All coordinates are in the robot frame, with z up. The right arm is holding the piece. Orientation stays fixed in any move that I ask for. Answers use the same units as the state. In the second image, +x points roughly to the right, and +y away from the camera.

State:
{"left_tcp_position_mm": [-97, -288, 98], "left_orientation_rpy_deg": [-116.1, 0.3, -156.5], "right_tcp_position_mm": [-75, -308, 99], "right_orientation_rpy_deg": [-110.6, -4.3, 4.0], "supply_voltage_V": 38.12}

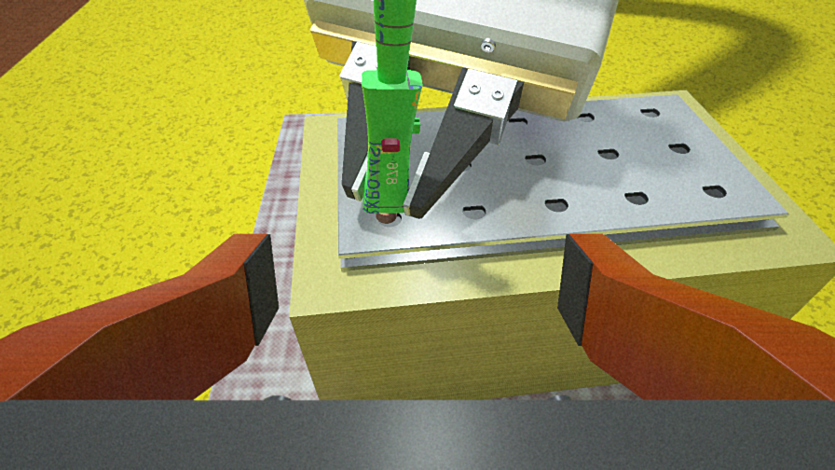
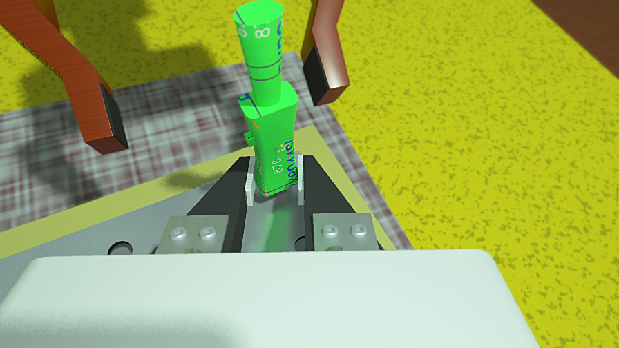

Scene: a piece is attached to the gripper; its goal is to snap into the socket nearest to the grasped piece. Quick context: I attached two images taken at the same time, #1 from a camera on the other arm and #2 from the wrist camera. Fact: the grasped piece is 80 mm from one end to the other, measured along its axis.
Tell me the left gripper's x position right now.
-97 mm
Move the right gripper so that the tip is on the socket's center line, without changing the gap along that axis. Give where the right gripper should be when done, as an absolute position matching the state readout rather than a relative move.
[-76, -309, 99]
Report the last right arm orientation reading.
[-110.6, -4.3, 4.0]
